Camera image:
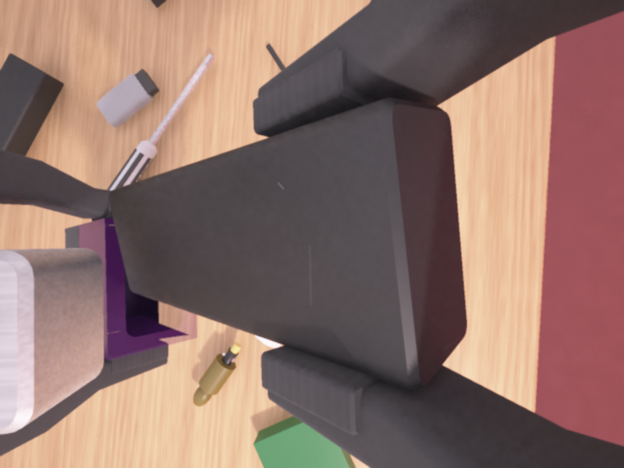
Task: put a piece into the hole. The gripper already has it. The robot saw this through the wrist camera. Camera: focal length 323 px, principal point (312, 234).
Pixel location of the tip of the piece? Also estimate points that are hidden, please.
(148, 237)

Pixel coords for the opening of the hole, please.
(155, 283)

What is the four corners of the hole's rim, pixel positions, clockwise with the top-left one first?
(123, 234), (180, 234), (183, 326), (126, 339)

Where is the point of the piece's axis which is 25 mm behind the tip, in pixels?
(177, 238)

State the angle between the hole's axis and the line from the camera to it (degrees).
21.0

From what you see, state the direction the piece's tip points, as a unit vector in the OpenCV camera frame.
[-0.72, 0.00, 0.69]

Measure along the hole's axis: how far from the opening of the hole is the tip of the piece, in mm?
10.6 mm

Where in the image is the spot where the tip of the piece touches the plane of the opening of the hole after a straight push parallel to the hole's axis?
(137, 238)

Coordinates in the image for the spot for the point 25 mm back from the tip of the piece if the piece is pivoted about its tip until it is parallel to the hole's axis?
(177, 235)

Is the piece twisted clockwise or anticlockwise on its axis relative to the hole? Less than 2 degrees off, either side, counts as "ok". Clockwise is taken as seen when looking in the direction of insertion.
Anticlockwise

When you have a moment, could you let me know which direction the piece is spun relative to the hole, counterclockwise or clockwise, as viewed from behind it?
Counterclockwise

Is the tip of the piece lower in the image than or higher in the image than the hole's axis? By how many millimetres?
17.3 mm higher

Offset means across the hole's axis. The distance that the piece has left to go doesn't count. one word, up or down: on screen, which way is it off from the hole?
up

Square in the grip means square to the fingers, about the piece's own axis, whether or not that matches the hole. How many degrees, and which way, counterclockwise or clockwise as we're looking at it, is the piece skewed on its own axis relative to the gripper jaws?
11.3 degrees counterclockwise

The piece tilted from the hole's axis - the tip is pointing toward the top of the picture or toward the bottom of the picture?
Up

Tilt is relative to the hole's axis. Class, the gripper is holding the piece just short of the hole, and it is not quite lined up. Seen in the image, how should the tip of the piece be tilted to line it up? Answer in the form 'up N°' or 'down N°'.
down 1.9°

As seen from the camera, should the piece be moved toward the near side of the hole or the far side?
far
